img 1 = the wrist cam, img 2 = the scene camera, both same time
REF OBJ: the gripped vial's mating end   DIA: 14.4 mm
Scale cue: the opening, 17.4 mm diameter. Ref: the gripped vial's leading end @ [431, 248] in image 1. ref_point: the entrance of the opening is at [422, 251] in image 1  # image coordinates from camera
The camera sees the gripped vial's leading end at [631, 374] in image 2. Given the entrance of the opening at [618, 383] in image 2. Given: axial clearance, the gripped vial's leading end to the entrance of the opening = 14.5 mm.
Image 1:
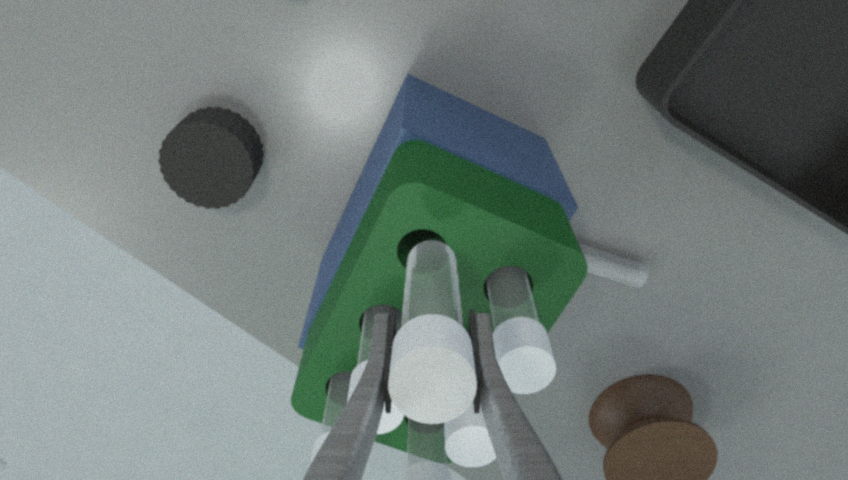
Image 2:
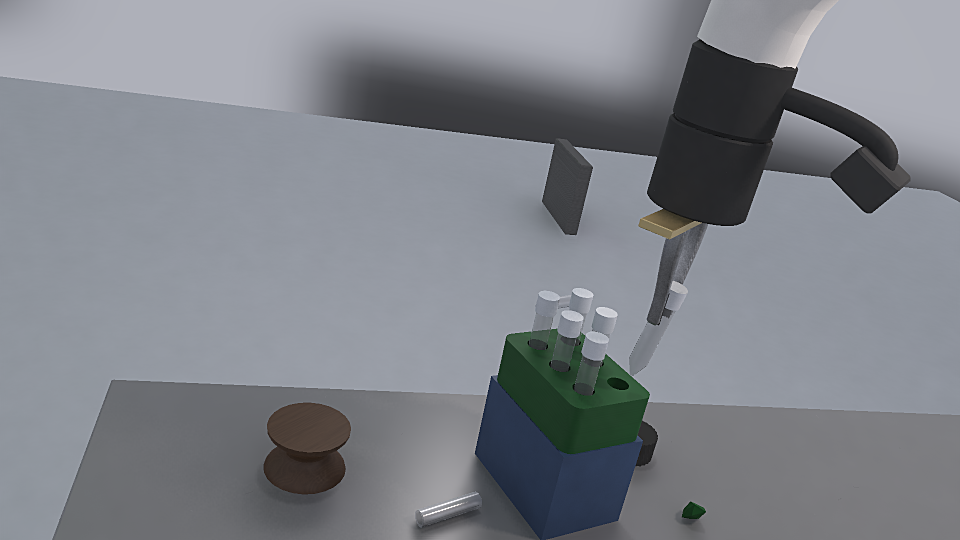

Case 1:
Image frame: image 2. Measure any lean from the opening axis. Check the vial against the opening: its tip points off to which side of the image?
Left
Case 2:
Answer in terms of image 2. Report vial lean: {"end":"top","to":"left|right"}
{"end":"top","to":"right"}
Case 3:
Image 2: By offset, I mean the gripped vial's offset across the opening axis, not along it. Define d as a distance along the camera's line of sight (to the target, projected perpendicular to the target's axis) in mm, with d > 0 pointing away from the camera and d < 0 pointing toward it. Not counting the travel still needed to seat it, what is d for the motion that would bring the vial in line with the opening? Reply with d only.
6
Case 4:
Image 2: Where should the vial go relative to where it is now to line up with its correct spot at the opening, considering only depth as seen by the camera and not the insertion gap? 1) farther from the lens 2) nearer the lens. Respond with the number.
1
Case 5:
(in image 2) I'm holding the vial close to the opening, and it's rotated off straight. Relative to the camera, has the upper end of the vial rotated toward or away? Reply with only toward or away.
toward
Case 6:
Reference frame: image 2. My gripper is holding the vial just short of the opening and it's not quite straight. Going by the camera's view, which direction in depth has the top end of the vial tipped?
Toward the camera
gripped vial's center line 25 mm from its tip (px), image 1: [431, 279]
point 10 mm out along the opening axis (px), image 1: [422, 266]
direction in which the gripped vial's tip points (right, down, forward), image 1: [0.00, -0.32, 0.95]
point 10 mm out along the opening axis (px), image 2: [621, 372]
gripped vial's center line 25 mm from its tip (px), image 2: [644, 348]
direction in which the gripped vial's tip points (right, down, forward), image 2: [-0.31, 0.83, 0.47]
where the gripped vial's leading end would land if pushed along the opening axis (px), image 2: [626, 390]
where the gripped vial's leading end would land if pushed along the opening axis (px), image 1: [431, 227]
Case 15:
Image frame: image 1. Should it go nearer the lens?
No
